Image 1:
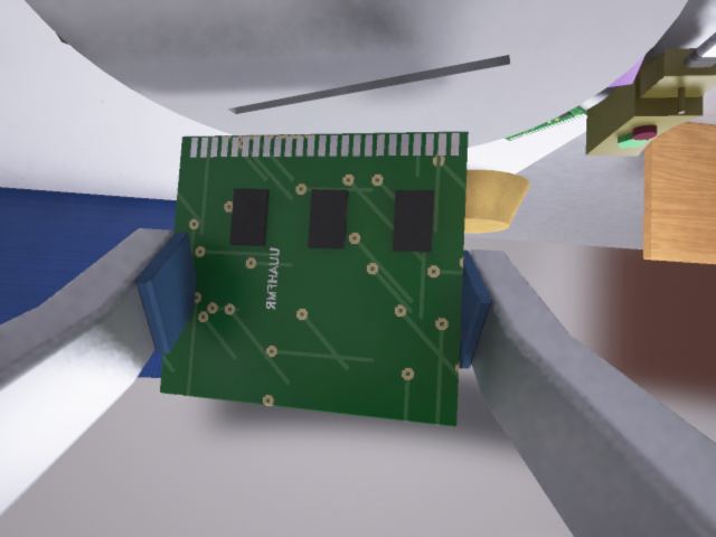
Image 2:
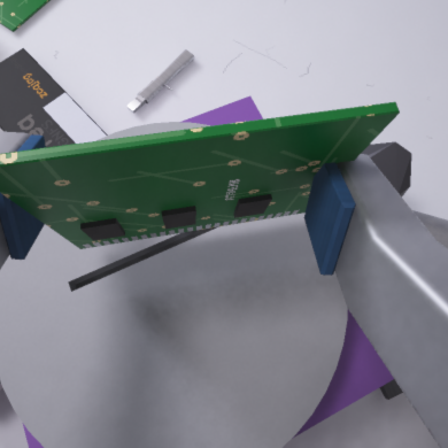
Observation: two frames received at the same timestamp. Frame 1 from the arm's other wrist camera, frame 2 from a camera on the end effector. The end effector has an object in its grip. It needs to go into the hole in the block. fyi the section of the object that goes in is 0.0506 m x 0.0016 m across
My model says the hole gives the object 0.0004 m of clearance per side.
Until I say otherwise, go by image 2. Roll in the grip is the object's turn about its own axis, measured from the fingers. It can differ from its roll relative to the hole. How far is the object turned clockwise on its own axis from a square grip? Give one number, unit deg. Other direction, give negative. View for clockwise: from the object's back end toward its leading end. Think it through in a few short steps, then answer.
Across its leading end, its midline runs from (83, 245) to (300, 210)
Square in the fingers, that would run from (84, 221) to (304, 233)
So it's rolled about 13° counterclockwise
Answer: -13
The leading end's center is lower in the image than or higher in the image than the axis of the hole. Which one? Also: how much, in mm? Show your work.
Leading end at (195, 227), hole at (174, 241)
Gap along the axis ≈ 7.5 mm
Pushed straight in, it lands at (195, 234)
Its miss has a component of 6.7 px toward the top of the picture
Scale that way ≈ 4.1 px/mm
Offset = 6.7 / 4.1 = 1.6 mm
Answer: 1.6 mm higher
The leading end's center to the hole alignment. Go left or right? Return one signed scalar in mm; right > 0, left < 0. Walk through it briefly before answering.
Leading end at (195, 227), hole at (174, 241)
Gap along the axis ≈ 7.5 mm
Pushed straight in, it lands at (195, 234)
Its miss has a component of 20.5 px right
Scale that way ≈ 4.14 px/mm
Offset = 20.5 / 4.14 = 5.0 mm
Answer: -5.0
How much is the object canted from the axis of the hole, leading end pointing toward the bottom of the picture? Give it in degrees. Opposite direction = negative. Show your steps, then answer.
Leading end at (195, 227)
30 mm back along its center line: (196, 181)
If it were straight, that would be at (196, 181)
The difference has a component of 0.0 px toward the bottom of the picture
At about 6.05 px/mm, that's 0.0 / 6.05 = 0.0 mm
Its back end leans asin(0.0 / 30) = 0° that way
Answer: 0
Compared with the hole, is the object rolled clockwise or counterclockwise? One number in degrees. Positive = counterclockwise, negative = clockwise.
-15
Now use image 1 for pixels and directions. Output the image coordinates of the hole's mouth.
(347, 89)
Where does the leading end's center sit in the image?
(316, 135)
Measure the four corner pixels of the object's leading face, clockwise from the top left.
(185, 135), (464, 130), (463, 134), (190, 139)
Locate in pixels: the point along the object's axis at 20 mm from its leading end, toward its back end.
(309, 250)
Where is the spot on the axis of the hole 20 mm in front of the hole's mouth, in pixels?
(340, 205)
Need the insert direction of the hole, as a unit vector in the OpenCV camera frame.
[0.06, -1.00, 0.06]
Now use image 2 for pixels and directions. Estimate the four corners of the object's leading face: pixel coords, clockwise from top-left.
(83, 241), (299, 207), (301, 213), (83, 249)
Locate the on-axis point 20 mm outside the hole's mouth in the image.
(170, 219)
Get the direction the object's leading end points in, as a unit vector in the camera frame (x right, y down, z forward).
[-0.06, 0.37, 0.93]
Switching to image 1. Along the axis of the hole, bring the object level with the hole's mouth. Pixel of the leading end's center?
(319, 93)
